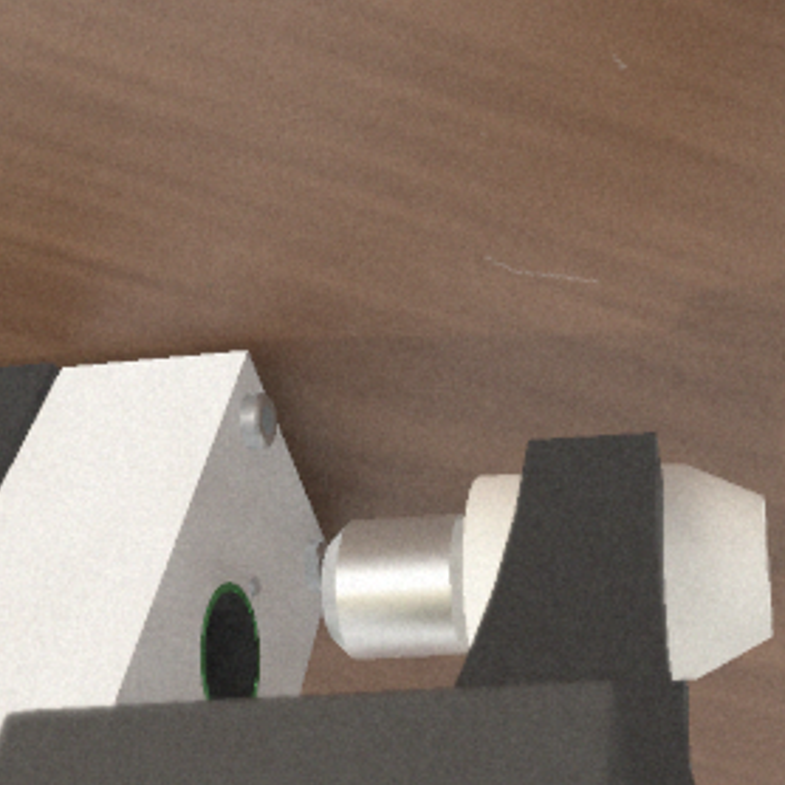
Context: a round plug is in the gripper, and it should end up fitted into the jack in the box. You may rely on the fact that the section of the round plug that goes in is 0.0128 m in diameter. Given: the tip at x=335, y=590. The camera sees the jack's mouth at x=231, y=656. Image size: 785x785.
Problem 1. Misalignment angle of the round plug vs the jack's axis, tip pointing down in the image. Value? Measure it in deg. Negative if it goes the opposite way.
-1
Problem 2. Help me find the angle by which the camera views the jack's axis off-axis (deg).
67 degrees
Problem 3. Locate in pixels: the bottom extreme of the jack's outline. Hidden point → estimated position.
x=233, y=723
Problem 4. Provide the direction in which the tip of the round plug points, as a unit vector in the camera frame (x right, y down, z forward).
[-1.00, 0.06, 0.06]
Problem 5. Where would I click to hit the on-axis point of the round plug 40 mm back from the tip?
x=768, y=565
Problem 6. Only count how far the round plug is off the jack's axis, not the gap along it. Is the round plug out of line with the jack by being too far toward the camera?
Yes
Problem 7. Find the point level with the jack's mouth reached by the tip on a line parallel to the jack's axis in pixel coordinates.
x=166, y=603
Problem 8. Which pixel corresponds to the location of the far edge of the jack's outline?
x=256, y=653
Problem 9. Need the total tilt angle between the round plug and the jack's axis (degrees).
3 degrees
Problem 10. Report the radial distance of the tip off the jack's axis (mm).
15.7 mm
